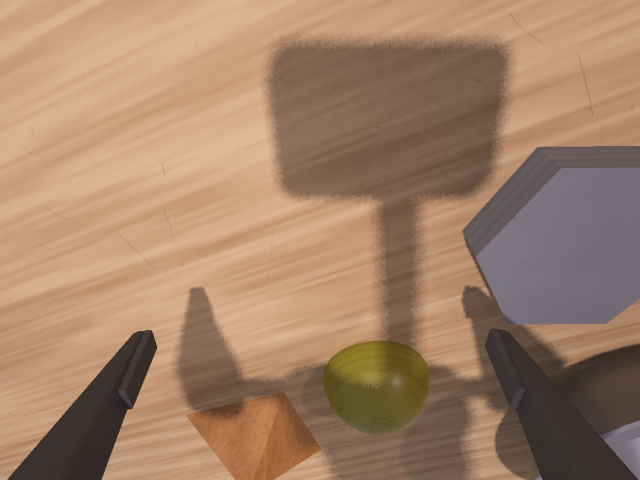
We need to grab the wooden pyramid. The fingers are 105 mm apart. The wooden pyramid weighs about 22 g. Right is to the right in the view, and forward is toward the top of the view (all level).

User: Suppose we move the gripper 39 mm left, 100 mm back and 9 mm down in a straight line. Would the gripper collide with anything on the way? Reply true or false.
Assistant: false
